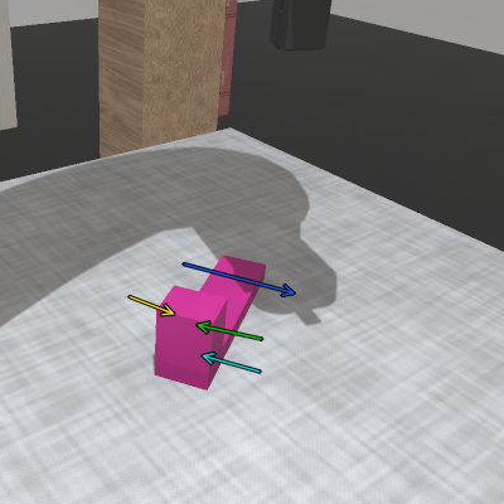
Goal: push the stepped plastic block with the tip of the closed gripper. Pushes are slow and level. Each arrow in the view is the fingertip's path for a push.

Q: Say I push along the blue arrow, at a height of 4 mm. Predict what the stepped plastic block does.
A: It slides, and turns clockwise by about 40° (seen from above).
